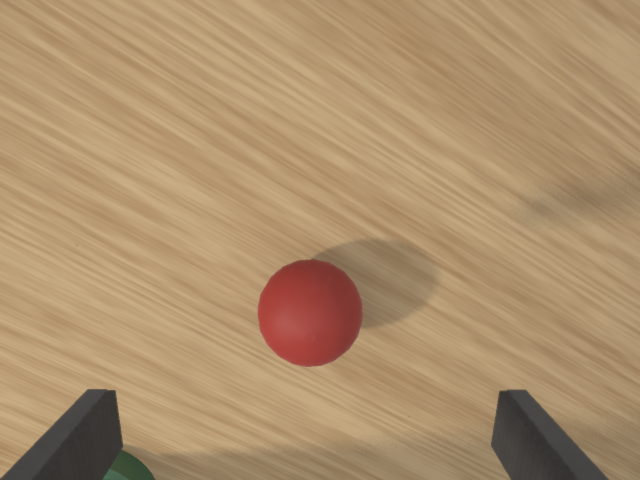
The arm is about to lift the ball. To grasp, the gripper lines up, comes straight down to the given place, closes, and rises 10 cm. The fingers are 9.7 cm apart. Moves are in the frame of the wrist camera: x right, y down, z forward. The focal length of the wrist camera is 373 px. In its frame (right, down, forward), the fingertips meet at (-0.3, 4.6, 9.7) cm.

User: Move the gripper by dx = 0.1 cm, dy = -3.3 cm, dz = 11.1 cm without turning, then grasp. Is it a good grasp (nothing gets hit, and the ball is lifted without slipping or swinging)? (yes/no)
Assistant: no

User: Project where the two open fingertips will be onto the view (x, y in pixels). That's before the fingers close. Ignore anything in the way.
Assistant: (228, 263) and (402, 264)

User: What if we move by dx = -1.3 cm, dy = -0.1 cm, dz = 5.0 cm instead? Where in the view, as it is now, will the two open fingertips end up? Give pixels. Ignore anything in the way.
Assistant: (156, 355) and (403, 356)

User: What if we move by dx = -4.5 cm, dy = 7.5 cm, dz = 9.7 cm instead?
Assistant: (133, 473) and (321, 473)

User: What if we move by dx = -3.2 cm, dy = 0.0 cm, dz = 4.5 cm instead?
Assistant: (100, 360) and (356, 361)

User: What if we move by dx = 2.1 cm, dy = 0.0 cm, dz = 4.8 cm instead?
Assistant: (241, 358) and (490, 359)

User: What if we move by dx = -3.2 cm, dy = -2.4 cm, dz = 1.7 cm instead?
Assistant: (44, 310) and (364, 312)

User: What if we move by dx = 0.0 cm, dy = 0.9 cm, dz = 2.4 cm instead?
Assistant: (161, 411) and (459, 411)
